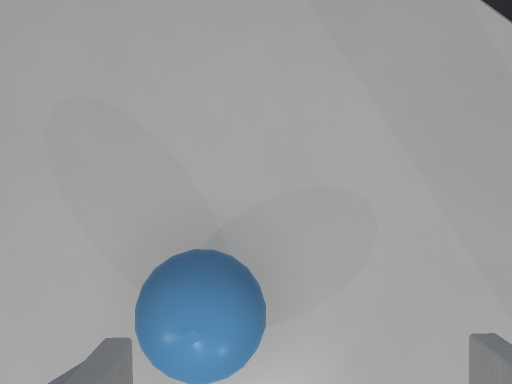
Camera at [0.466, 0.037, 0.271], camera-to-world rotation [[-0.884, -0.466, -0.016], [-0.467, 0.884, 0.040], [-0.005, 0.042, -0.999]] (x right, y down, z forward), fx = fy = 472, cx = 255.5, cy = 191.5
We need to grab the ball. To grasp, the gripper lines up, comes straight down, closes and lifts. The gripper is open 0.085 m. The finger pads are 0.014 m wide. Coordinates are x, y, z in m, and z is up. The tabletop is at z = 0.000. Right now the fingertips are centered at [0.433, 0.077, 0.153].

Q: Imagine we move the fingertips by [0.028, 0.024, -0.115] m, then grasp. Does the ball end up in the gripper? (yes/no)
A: yes
